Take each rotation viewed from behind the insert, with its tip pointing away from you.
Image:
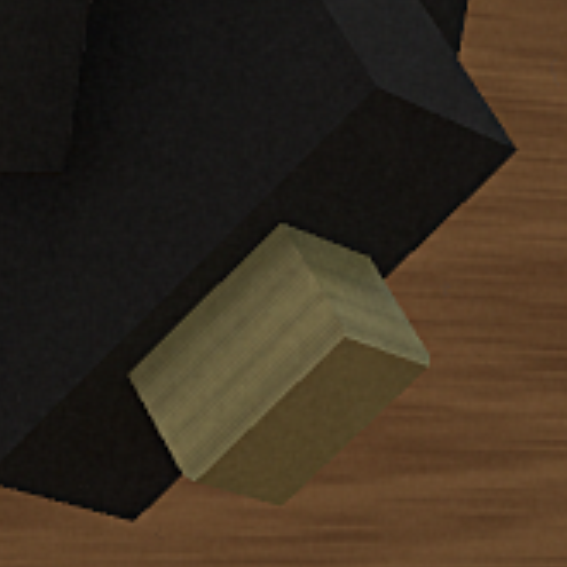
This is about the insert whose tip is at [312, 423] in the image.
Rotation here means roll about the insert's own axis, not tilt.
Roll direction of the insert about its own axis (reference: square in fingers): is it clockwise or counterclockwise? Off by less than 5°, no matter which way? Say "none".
Counterclockwise
